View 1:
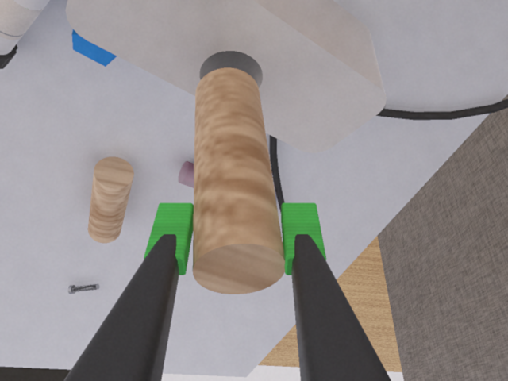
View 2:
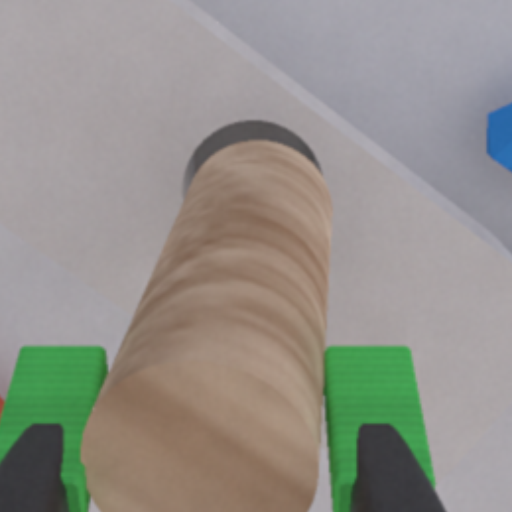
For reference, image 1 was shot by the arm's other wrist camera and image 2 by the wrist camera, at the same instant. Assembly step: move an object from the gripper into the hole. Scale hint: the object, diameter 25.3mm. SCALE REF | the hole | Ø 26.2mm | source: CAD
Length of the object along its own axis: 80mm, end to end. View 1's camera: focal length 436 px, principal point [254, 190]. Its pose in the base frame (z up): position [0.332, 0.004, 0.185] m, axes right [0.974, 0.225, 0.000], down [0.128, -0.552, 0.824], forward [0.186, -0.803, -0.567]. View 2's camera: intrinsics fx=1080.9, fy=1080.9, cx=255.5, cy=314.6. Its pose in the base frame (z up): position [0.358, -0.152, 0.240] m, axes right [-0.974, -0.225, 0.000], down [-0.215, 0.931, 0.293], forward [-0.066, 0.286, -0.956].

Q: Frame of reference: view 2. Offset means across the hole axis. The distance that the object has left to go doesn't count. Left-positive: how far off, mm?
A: -1.0 mm
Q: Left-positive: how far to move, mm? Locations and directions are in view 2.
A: 1.0 mm
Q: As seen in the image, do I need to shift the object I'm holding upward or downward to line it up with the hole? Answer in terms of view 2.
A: upward
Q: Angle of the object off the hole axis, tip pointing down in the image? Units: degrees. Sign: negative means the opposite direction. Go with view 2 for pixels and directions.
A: -8
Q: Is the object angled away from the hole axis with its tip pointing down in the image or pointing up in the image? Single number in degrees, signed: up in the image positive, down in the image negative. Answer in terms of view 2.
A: 8
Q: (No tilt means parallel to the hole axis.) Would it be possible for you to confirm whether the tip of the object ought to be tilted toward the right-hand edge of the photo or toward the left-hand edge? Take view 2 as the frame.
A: It ought to be tilted toward the left-hand edge.
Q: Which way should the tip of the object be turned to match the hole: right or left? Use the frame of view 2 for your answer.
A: Left
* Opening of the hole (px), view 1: [231, 76]
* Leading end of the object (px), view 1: [227, 96]
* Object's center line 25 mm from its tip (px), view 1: [230, 137]
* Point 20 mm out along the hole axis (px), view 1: [229, 111]
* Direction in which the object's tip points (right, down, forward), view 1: [-0.08, -0.74, 0.67]
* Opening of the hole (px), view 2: [253, 191]
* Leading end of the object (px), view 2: [259, 211]
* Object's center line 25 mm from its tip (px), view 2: [246, 267]
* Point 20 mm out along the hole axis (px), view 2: [253, 214]
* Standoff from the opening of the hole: 12.6 mm
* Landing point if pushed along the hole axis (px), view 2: [258, 198]
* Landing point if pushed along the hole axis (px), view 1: [228, 74]
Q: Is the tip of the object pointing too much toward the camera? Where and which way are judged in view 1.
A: No
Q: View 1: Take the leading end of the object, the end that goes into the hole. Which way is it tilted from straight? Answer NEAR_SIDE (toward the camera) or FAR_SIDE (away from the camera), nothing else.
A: FAR_SIDE
